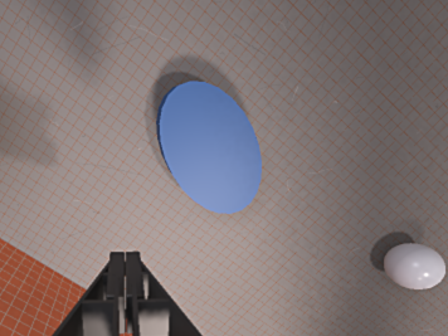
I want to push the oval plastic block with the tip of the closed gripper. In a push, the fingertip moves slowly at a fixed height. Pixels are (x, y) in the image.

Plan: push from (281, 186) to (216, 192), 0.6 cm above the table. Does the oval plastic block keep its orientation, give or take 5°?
No.
